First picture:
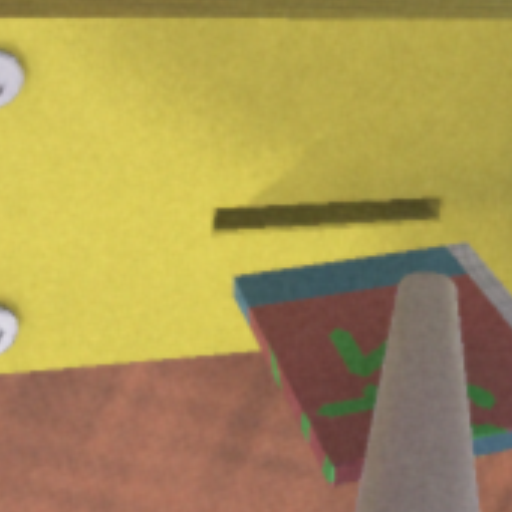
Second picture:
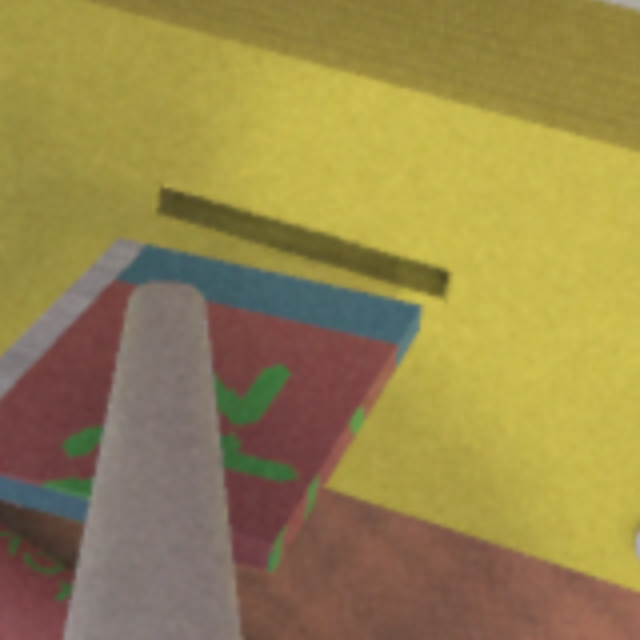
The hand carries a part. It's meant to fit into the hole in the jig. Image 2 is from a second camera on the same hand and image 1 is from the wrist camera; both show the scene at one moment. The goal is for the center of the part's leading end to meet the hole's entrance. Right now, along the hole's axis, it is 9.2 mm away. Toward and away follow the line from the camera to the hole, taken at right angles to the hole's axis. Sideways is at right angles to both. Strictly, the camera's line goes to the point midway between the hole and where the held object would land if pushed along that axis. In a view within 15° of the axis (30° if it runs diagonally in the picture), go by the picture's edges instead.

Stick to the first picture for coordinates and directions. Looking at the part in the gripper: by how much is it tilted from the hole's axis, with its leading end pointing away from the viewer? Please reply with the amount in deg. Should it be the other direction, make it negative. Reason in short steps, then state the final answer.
If it were straight, the part would be seen about 33° from end-on
It's seen about 33° from end-on
Its rear end leans 33 - 33 = 0°
=> 0

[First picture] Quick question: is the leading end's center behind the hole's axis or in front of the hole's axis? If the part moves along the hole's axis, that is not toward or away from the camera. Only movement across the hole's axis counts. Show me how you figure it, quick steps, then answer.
The first picture: leading end at (352, 266), hole at (332, 214)
The second picture: leading end at (267, 281), hole at (297, 243)
Let g be the gap along the axis, d the offset away from the first picture's camera, and s the offset to the right in the first picture
s ≈ -1.2 mm
In the first picture it looks 5.4 mm out along the axis: 0.52 g + 0.86 d + 0.01 s = 5.4
In the second picture it looks 3.7 mm out along the axis: 0.53 g - 0.41 d + 0.74 s = 3.7
Solving: g = 9.2 mm, d = 0.7 mm
=> behind

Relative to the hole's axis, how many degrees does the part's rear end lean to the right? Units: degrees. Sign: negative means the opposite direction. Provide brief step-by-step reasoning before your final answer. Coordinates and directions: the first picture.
Leading end at (352, 266)
30 mm back along its center line: (465, 434)
If it were straight, that would be at (465, 434)
The difference has a component of 0.0 px to the left
At about 12.39 px/mm, that's 0.0 / 12.39 = 0.0 mm
Its rear end leans asin(0.0 / 30) = 0° that way
=> 0

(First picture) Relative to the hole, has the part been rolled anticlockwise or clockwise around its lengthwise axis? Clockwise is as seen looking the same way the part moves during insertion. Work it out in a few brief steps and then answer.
Across its leading end, its midline runs from (232, 284) to (465, 250)
Matched to the hole, that would run from (232, 275) to (464, 259)
So it's rolled about 5° anticlockwise
=> anticlockwise
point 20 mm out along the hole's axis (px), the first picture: (396, 307)
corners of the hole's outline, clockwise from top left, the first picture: (215, 209), (442, 198), (440, 220), (214, 232)
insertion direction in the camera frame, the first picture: [-0.40, -0.37, 0.84]
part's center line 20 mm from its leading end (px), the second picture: (162, 413)
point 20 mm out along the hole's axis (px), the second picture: (204, 361)
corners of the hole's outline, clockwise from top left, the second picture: (158, 187), (448, 273), (442, 301), (154, 215)
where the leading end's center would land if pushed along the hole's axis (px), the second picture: (307, 231)
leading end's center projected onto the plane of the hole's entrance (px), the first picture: (325, 226)
